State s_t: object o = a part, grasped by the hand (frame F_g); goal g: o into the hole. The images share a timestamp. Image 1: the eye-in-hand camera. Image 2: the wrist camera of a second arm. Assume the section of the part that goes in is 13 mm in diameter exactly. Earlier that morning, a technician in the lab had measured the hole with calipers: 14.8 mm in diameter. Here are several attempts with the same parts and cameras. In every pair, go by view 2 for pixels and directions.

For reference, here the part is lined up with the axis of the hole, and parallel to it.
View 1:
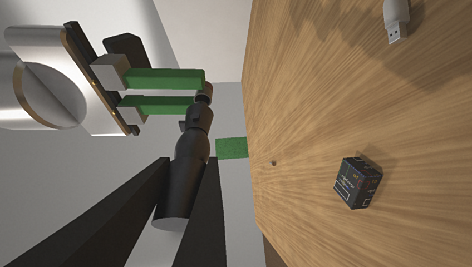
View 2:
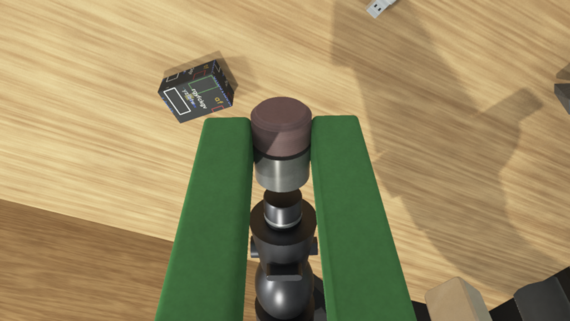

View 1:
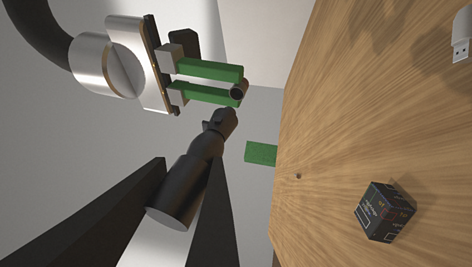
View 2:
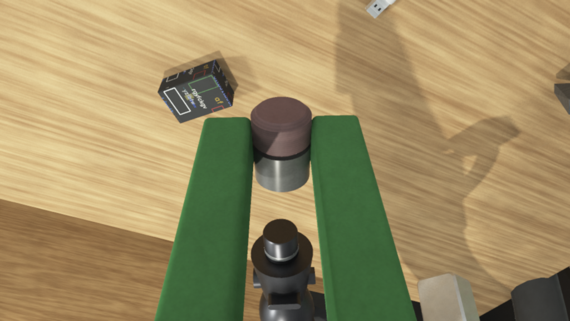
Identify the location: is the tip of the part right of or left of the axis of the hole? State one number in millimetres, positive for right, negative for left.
-1.2

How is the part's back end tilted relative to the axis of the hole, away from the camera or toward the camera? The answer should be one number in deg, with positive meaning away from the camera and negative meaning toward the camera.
-3

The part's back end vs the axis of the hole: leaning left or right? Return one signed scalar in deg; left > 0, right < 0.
-2

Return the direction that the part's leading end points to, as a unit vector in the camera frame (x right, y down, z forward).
[-0.05, -0.80, -0.60]

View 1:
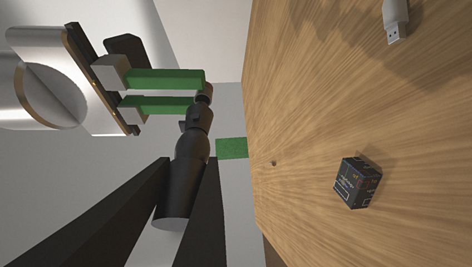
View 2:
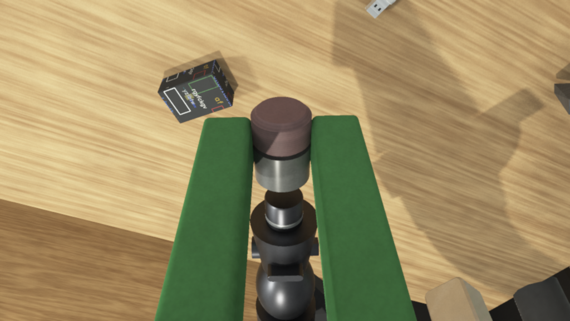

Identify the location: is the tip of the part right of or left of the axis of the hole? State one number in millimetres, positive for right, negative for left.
0.4

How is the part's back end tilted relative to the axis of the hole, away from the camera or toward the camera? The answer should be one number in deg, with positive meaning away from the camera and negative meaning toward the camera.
0

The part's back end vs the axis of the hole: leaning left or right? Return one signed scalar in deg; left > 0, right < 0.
0

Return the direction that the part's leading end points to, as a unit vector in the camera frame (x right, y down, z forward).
[-0.01, -0.77, -0.63]

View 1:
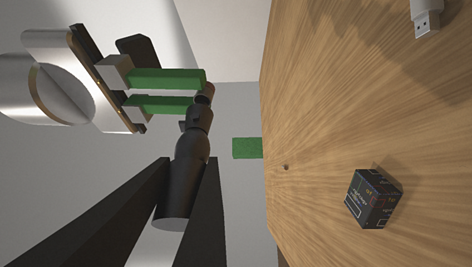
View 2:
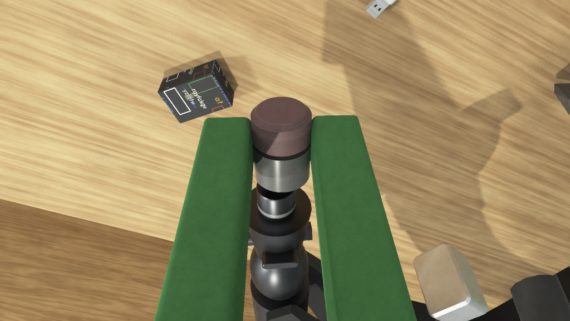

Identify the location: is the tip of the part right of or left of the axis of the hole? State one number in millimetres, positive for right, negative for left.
-2.1

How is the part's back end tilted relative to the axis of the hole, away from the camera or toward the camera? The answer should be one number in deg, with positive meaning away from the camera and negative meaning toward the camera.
6

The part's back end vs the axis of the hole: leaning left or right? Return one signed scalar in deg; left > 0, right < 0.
0

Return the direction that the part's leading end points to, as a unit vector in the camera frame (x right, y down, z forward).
[-0.01, -0.70, -0.71]

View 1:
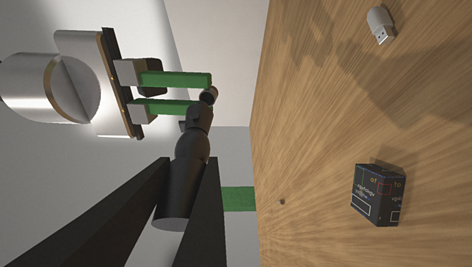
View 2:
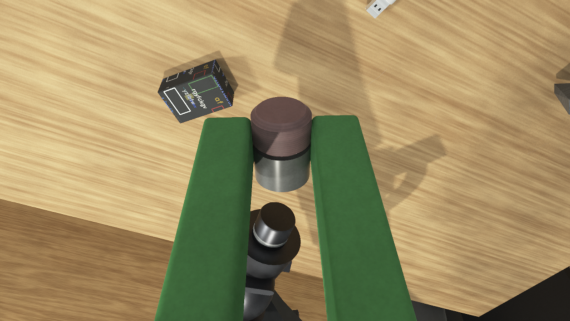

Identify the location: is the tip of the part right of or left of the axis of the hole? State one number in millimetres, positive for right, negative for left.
-1.7

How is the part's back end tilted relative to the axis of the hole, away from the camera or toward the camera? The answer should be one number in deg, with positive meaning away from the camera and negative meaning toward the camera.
5

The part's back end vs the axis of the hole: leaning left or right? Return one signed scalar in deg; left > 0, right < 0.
17

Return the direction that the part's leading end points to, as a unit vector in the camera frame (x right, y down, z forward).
[0.29, -0.69, -0.66]
